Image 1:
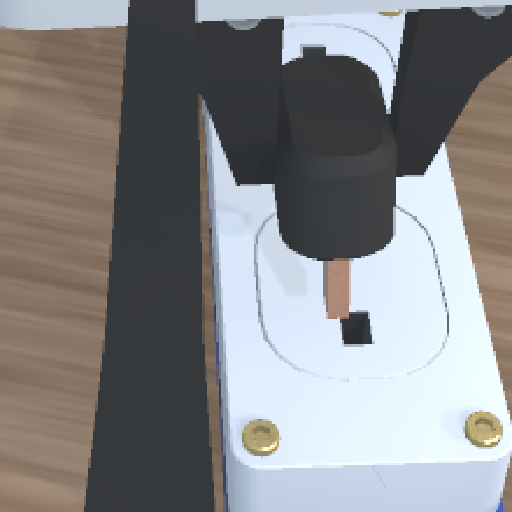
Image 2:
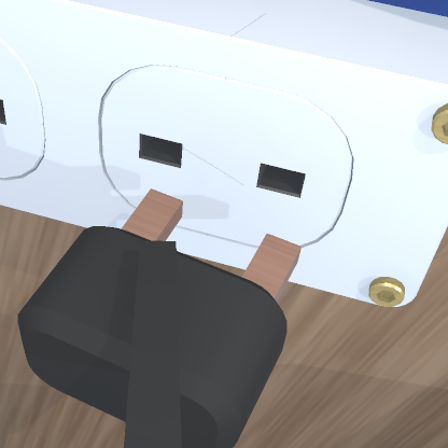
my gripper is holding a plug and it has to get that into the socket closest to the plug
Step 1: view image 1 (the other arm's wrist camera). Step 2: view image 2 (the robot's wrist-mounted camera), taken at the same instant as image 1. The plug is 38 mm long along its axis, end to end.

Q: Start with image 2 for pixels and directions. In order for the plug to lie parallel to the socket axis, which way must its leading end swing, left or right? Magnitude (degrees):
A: left, 8 degrees

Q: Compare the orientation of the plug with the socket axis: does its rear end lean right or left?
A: left

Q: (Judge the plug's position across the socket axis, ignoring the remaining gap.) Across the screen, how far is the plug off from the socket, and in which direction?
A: 4.5 mm to the right

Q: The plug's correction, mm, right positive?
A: -4.5 mm

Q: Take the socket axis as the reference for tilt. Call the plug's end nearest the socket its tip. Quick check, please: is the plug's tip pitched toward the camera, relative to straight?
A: Yes

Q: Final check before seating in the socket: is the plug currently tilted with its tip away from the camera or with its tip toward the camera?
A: It is tilted with its tip 4° toward the camera.

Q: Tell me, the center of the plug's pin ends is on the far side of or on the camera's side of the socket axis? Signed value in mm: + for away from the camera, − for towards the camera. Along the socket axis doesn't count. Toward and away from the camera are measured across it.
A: +4.0

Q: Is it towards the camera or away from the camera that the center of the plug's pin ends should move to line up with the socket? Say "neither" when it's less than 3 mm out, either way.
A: towards
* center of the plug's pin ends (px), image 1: [329, 268]
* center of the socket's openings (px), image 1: [349, 282]
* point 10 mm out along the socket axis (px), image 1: [352, 248]
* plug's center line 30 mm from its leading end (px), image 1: [330, 139]
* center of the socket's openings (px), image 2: [219, 165]
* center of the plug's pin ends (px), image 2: [224, 222]
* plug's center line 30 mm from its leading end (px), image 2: [143, 352]
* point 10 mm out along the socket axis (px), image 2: [204, 203]
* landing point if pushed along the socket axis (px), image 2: [237, 190]
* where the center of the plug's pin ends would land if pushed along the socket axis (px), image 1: [327, 298]
